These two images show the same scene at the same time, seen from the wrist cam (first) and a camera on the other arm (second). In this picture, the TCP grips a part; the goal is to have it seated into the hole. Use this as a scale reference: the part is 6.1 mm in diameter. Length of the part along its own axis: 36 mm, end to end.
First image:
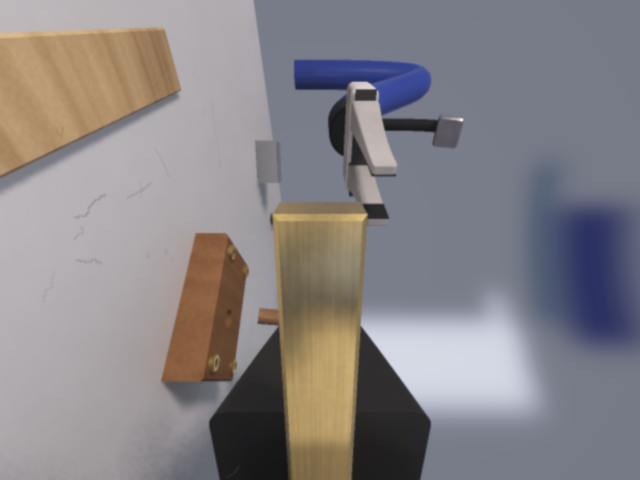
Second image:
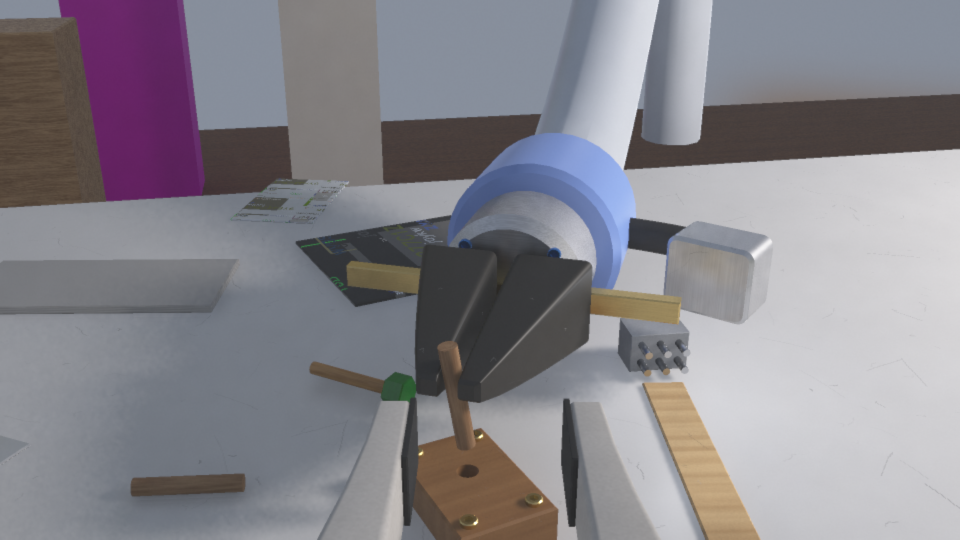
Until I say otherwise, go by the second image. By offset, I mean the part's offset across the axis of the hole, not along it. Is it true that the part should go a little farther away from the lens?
Yes
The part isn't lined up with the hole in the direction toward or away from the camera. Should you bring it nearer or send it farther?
Farther
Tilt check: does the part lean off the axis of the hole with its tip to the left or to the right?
Right
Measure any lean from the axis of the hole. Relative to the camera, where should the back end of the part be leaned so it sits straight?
Away from the camera
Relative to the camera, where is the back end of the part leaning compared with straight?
Toward the camera
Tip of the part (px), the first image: [258, 315]
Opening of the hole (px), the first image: [228, 319]
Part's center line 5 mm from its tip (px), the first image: [271, 316]
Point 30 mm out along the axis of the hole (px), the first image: [305, 319]
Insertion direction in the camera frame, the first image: [-1.00, 0.00, 0.01]
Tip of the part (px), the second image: [466, 444]
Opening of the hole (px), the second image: [467, 471]
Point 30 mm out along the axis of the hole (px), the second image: [467, 390]
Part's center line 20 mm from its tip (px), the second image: [456, 391]
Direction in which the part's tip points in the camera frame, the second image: [0.15, 0.90, 0.41]
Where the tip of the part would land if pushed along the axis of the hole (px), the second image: [466, 474]
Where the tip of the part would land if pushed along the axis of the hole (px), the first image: [230, 315]
